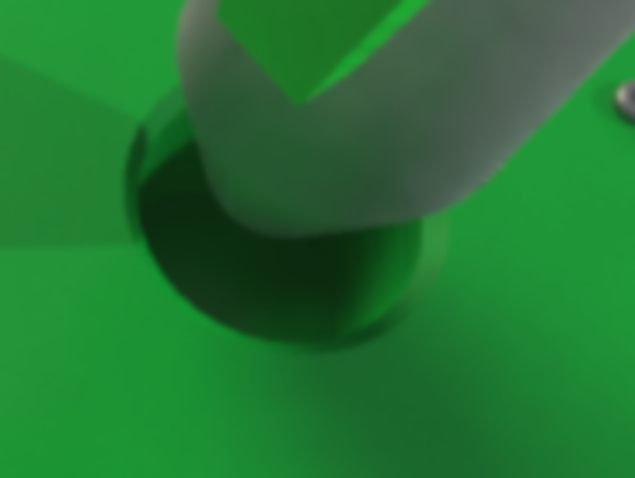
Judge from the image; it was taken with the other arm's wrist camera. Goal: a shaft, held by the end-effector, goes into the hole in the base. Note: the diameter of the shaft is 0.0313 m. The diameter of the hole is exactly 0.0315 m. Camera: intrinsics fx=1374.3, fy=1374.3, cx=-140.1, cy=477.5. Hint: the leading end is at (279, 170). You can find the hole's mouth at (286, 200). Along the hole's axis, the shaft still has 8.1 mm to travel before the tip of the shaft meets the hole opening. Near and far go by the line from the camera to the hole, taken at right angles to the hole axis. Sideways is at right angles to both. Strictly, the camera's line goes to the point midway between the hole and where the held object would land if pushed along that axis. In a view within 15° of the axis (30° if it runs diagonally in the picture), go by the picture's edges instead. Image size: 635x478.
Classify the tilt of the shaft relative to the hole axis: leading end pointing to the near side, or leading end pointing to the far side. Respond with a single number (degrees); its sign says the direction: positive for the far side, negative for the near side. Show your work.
Leading end at (279, 170)
10 mm back along its center line: (315, 117)
If it were straight, that would be at (315, 117)
The difference has a component of 0.0 px to the far side
At about 9.08 px/mm, that's 0.0 / 9.08 = 0.0 mm
Its tail end leans asin(0.0 / 10) = 0° that way
=> 0
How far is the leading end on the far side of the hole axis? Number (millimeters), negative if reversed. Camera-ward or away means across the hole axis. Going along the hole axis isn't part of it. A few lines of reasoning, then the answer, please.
Leading end at (279, 170), hole at (286, 200)
Gap along the axis ≈ 8.1 mm
Pushed straight in, it lands at (253, 208)
Its miss has a component of 24.4 px to the near side
Scale that way ≈ 8.18 px/mm
Offset = 24.4 / 8.18 = 3.0 mm
=> -3.0
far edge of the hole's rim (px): (357, 98)
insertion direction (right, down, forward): [-0.05, 0.29, 0.96]
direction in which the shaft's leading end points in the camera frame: [-0.05, 0.29, 0.96]
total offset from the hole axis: 3.8 mm
